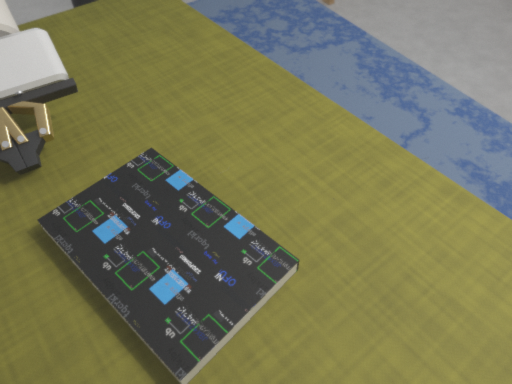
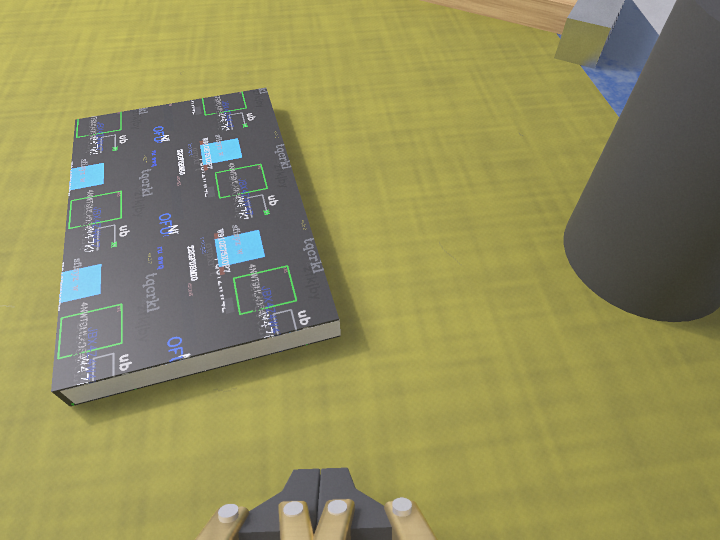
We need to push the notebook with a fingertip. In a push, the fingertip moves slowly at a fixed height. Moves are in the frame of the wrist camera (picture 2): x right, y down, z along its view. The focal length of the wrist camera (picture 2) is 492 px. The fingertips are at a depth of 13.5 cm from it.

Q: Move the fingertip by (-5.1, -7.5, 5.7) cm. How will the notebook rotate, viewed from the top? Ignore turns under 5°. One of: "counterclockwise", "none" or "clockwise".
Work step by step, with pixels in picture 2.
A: The push goes from (321, 495) to (203, 236).
In picture 2, it goes mostly up.
The center of mass is at (189, 212).
The push's line passes through the center of mass.
Pushing up, through the center of mass, slides it with almost no turn.
Answer: none
